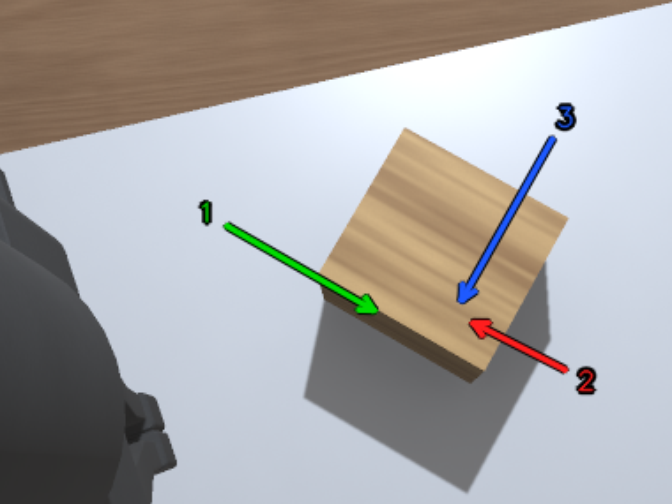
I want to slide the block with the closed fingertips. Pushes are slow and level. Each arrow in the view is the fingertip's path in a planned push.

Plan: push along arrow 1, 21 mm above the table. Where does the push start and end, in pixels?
From (227, 226) to (374, 310)

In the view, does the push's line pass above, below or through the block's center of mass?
Below it

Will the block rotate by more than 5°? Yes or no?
Yes
